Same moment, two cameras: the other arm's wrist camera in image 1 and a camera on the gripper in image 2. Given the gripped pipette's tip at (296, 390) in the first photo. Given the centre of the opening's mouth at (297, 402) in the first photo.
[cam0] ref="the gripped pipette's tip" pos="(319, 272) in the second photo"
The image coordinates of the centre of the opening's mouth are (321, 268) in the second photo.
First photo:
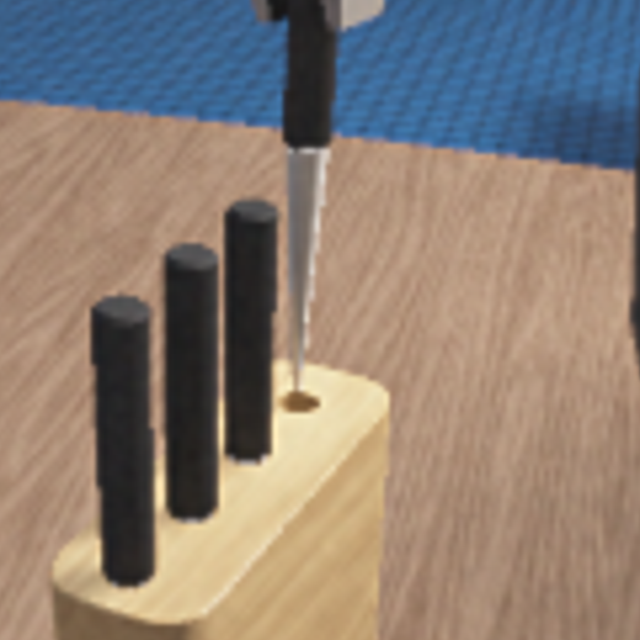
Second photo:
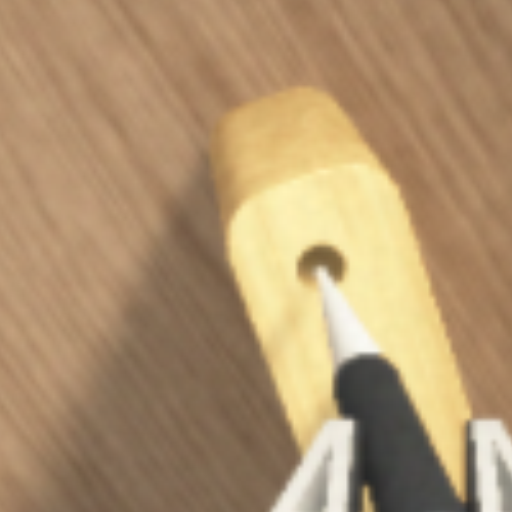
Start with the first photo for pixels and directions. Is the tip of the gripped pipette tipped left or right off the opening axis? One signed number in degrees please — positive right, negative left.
0
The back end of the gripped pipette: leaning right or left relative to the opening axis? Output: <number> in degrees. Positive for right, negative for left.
0
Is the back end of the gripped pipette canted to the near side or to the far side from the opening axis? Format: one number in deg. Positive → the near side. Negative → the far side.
0
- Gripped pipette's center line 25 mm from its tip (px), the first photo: (300, 281)
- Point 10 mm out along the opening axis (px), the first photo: (299, 359)
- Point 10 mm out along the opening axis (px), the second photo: (328, 284)
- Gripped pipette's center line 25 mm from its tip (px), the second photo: (338, 317)
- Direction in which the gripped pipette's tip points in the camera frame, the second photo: [-0.17, -0.40, 0.90]
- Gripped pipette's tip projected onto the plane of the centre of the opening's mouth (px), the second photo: (318, 267)
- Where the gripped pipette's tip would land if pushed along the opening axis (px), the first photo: (296, 401)
